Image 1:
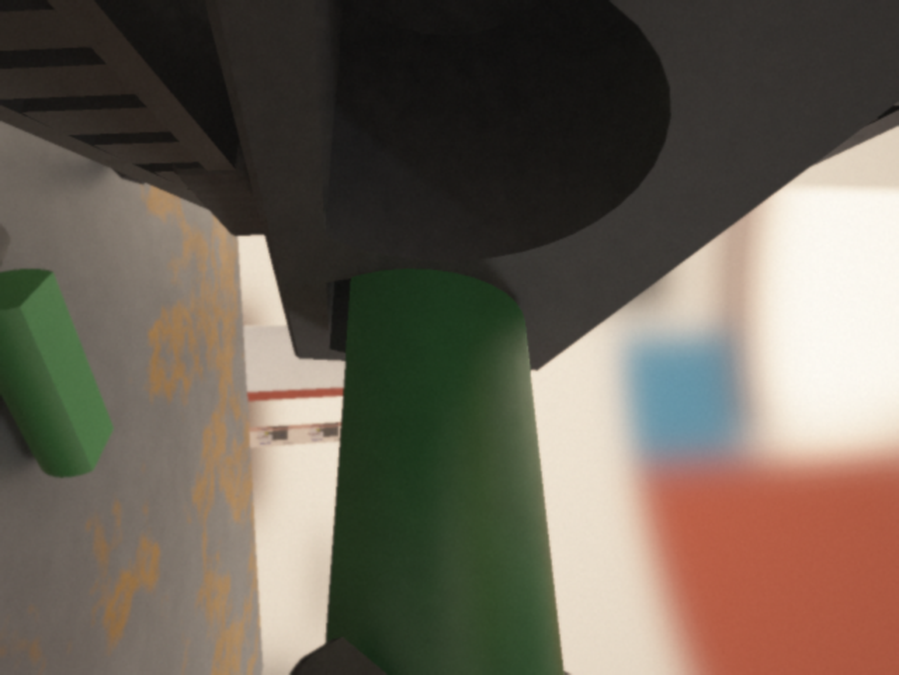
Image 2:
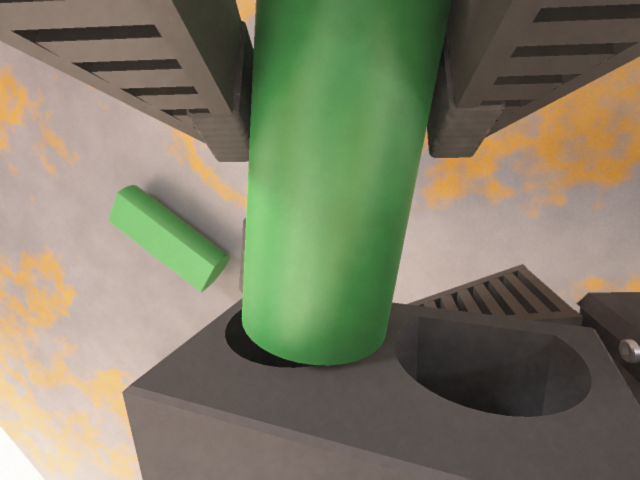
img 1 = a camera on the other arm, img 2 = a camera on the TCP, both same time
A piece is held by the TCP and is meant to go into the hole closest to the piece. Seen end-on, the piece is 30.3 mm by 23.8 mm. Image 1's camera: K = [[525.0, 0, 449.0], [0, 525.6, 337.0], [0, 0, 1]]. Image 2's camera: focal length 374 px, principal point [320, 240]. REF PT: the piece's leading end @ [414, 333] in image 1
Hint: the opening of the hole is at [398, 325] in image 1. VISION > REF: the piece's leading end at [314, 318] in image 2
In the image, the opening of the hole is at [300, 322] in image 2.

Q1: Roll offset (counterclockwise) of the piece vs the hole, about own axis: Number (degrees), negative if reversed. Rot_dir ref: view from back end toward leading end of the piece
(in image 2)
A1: 1
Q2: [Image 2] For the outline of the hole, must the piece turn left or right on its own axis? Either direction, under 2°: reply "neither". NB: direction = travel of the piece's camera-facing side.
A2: neither
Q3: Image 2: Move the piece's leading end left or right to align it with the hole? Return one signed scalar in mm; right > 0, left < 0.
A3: -3
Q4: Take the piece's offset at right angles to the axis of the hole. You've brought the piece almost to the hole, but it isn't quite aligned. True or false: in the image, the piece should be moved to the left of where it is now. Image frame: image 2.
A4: True
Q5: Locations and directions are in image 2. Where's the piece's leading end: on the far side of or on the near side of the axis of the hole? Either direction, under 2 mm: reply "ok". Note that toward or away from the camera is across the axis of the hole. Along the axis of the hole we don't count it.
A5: Near side
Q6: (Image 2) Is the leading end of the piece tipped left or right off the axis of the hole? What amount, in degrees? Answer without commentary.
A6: Left, 8°
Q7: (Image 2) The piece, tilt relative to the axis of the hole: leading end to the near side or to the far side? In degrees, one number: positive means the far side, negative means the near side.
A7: 3
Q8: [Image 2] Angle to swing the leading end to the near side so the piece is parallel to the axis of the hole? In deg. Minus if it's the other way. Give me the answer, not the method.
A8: 3
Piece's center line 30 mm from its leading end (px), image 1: [413, 573]
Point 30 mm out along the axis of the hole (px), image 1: [391, 548]
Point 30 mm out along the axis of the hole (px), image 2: [292, 187]
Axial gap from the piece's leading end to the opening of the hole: 3 mm
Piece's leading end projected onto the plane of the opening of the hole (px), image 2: [315, 328]
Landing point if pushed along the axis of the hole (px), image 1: [414, 316]
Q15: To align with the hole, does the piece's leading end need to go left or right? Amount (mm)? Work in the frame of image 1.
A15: Left, 2 mm
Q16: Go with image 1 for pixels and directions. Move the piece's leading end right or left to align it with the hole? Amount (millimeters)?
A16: Left, 2 mm
